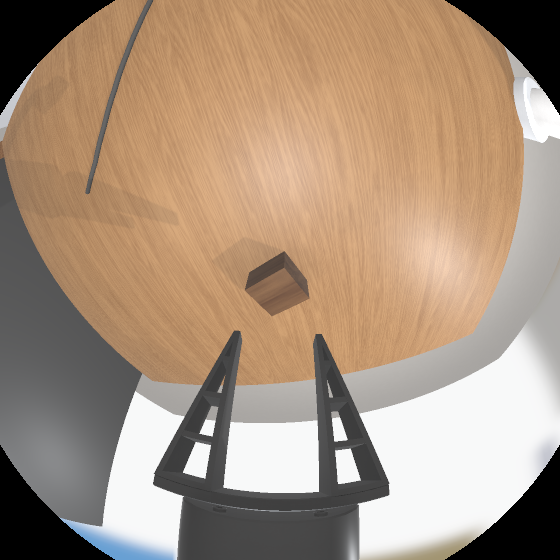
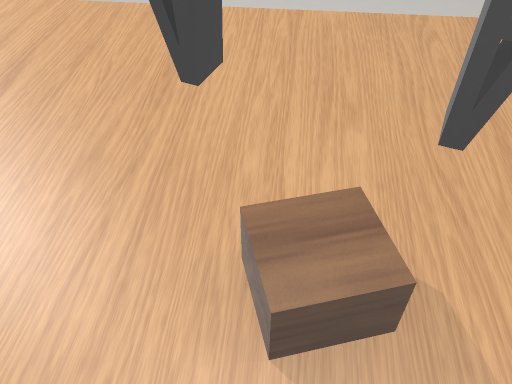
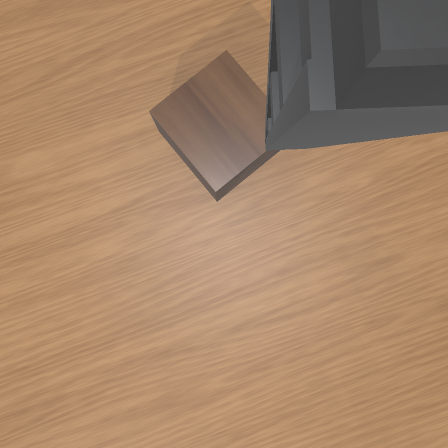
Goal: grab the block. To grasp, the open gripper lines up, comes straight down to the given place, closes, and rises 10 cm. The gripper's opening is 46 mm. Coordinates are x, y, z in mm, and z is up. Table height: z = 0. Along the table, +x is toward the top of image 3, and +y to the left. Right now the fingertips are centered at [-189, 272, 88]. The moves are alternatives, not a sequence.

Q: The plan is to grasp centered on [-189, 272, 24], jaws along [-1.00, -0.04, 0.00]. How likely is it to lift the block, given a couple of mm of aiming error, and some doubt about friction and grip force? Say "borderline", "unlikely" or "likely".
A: unlikely

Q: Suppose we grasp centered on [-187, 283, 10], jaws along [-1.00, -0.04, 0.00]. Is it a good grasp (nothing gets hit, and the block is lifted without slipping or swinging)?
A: No.
